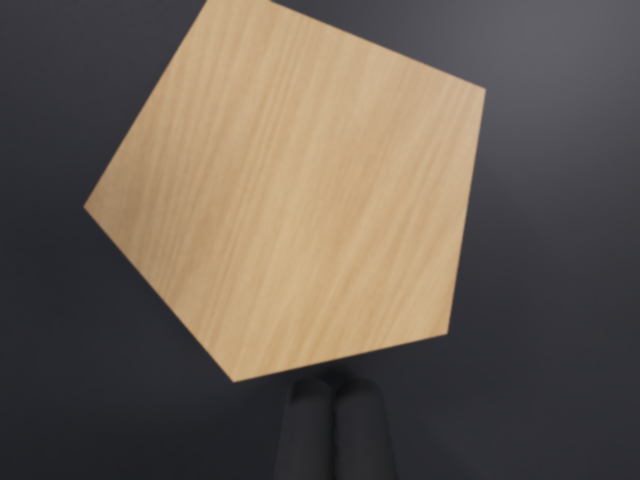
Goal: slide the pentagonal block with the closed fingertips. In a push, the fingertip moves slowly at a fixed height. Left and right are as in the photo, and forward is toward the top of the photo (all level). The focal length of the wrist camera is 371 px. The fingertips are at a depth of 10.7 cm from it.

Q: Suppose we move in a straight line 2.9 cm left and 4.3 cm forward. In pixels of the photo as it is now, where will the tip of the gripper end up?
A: (224, 268)

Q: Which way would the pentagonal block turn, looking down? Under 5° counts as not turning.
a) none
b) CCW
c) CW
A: c
